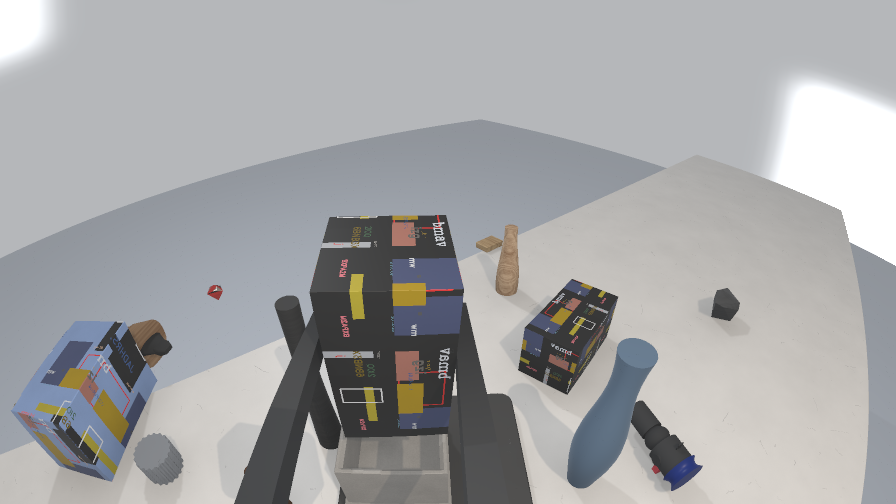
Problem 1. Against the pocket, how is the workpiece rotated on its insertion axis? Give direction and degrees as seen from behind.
Anticlockwise 4°

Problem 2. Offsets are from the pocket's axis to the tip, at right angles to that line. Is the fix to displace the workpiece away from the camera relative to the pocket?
Yes

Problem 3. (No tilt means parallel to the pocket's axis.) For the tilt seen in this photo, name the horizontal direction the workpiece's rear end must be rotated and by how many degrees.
Left, 3°

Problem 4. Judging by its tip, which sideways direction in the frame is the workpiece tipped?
Left

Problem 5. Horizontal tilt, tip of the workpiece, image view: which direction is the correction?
Right

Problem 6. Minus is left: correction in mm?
-4.0 mm

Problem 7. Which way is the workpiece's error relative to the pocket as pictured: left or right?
Right

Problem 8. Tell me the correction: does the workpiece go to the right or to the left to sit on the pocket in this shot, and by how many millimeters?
To the left, 4.0 millimeters

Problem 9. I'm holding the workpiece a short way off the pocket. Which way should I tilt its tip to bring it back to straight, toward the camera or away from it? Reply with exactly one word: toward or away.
toward

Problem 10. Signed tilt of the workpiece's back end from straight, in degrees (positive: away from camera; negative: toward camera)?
-5°

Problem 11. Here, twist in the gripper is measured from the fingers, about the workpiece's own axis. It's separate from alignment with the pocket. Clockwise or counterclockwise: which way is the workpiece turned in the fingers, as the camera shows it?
counterclockwise

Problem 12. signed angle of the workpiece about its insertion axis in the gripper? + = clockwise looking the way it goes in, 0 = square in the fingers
-5°

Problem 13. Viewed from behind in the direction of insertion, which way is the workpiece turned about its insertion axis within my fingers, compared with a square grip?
Anticlockwise
